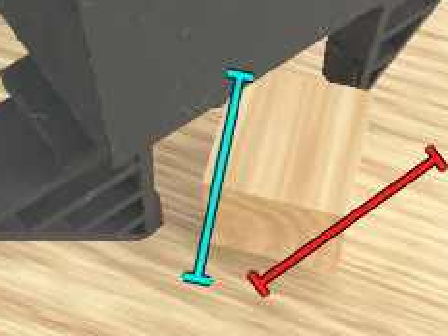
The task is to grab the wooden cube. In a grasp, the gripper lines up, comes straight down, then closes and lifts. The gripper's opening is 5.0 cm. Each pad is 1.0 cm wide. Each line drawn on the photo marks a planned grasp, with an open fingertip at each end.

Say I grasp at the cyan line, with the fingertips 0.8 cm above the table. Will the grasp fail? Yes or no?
No
